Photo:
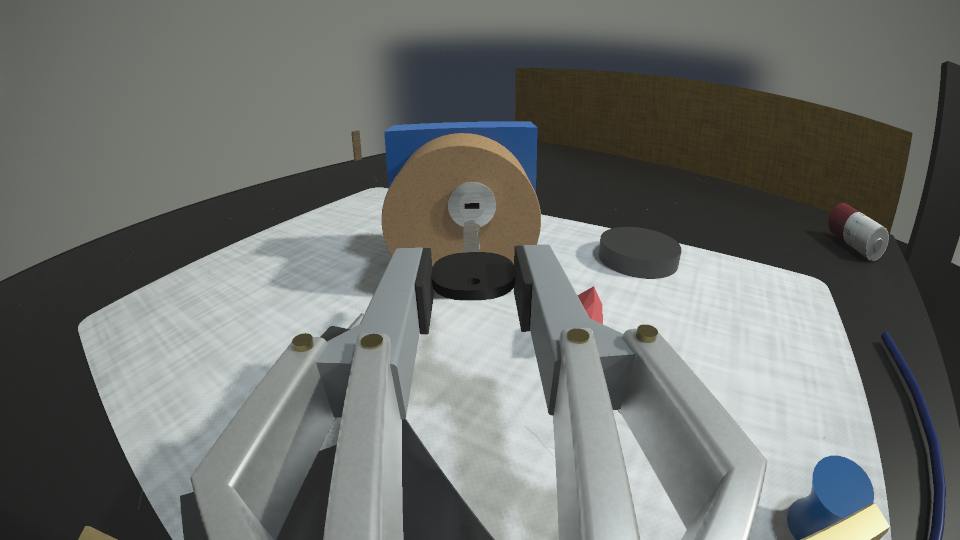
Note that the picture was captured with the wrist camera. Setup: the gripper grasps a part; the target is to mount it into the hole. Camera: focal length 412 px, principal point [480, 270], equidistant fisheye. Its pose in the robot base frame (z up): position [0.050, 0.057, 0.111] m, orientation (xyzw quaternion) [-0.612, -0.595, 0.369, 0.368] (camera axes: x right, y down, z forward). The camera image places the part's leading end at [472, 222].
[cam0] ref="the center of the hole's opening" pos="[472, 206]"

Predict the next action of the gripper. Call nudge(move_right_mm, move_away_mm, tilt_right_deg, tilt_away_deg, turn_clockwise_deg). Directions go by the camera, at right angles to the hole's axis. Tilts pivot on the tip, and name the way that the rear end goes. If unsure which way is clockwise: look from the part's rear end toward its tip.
nudge(0.0, 0.0, 0, 0, 0)
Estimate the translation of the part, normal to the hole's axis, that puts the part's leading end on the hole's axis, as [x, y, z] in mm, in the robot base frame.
[0.0, 0.0, 0.0]
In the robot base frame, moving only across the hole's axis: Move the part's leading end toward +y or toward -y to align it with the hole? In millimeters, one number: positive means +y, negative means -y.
0.0
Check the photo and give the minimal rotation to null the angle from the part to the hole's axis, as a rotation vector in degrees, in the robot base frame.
[0, 0, 0]
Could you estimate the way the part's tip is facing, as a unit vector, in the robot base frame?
[-1.00, -0.01, 0.00]
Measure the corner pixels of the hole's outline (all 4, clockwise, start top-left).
[464, 203], [479, 203], [479, 208], [464, 209]
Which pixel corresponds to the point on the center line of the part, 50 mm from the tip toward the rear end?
[473, 281]
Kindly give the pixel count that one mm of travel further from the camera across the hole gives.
2.1
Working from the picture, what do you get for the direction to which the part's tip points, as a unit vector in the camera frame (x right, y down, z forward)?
[-0.03, -0.46, 0.89]
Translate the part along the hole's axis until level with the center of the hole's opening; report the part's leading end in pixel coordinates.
[472, 205]
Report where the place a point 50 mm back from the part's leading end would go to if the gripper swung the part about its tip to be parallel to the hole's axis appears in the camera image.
[472, 281]
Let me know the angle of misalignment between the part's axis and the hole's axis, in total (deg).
0.4°
